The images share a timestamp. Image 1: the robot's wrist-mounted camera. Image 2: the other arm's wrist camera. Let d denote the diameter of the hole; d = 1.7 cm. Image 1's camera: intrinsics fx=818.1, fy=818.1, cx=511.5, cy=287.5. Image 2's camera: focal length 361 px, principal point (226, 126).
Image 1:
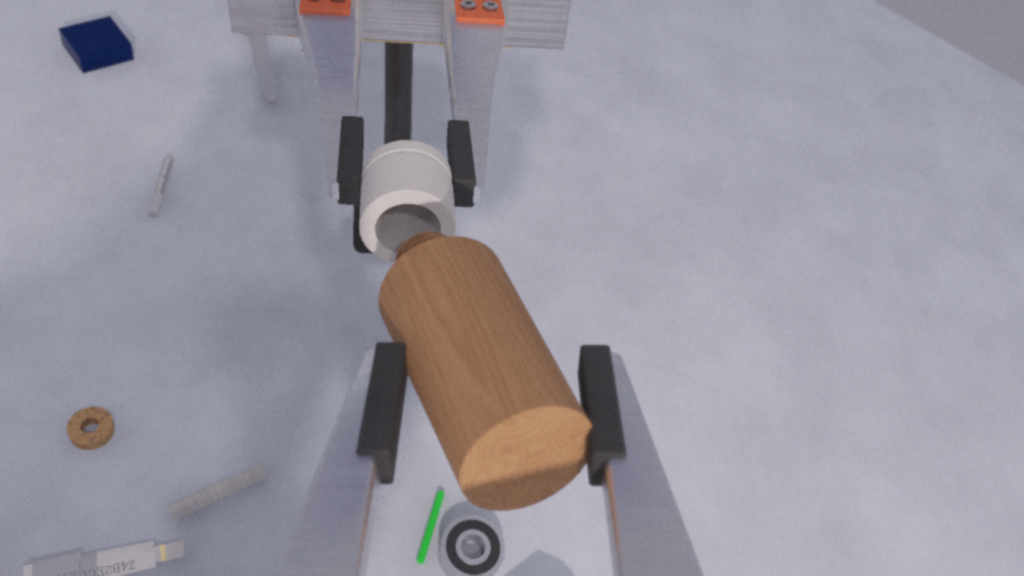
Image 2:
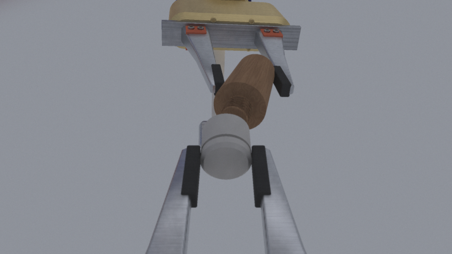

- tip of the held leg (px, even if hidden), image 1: (424, 256)
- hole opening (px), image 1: (408, 229)
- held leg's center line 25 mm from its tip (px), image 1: (454, 315)
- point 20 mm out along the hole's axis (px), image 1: (409, 283)
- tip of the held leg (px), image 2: (233, 119)
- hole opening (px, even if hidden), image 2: (225, 132)
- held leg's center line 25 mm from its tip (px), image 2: (242, 100)
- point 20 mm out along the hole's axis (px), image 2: (225, 110)
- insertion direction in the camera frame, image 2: [0.00, 0.62, -0.79]
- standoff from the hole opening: 8.5 mm
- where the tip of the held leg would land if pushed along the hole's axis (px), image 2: (233, 129)
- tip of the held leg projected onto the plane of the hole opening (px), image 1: (423, 234)

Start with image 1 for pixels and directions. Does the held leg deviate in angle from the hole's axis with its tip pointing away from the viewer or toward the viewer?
away

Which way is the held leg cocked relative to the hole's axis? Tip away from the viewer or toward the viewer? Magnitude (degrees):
7° away

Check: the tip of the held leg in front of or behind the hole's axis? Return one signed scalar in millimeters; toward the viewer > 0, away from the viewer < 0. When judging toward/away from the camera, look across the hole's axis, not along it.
-1.9

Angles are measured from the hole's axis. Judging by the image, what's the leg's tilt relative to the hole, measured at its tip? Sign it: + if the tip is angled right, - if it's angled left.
-14°

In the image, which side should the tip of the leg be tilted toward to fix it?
Right

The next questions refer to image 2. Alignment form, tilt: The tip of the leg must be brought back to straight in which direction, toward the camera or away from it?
The tip must be brought back 8° away from the camera.

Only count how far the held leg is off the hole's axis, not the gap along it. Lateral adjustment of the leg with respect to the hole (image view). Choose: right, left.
Left

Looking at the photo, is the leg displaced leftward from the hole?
No
